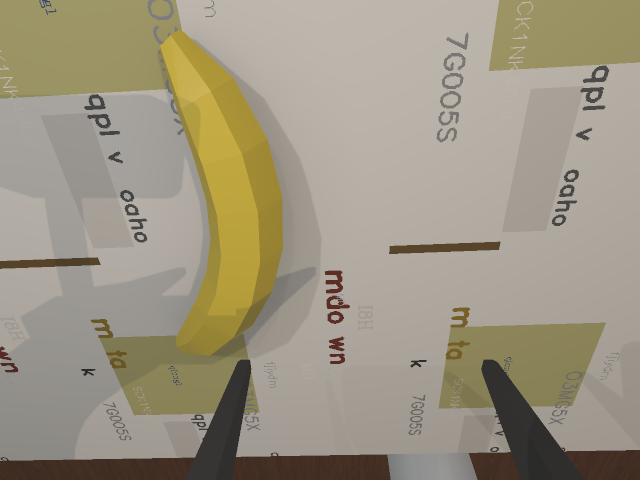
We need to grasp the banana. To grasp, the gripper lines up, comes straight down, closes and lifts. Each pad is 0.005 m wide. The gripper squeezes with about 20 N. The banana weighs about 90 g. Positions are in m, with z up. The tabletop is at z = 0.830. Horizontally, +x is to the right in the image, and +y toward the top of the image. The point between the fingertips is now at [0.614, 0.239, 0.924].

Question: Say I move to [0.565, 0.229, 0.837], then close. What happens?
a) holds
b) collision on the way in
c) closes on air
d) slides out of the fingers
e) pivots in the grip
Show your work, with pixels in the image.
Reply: Open fingertips: [184, 238] and [314, 238]
Their height above the table: 0.007 m
Way in: clear.
The fingers overlap it by 0.022 m from their tips.
Width at the pads: 0.035 m
Once gripped, the pads press on it about 5° from head-on.
Weight: about 90 g
Center of mass: [229, 239], 0.011 m horizontally from the middle of where it's gripped
The pads can hold that.
Answer: a

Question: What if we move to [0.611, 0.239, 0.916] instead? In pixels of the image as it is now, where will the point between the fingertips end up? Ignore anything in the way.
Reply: [354, 342]

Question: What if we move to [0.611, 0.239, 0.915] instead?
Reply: [354, 340]

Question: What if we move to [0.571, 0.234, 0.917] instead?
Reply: [217, 358]

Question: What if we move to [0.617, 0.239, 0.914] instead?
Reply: [373, 337]
